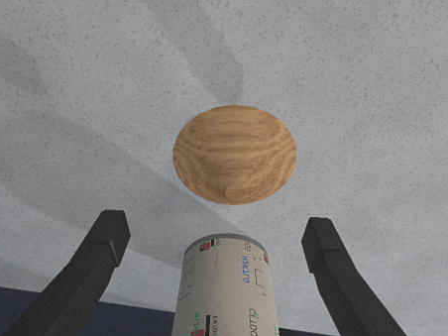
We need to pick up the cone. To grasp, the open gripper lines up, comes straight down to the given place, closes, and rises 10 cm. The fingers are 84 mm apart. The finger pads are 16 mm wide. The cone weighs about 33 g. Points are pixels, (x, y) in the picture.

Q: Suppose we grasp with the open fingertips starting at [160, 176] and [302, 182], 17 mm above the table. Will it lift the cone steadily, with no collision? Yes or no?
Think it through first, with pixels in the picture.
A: Way in: clear.
The fingers overlap it by 12 mm from their tips.
They meet a corner or a slope.
That's too steep for friction to hold.
Answer: No
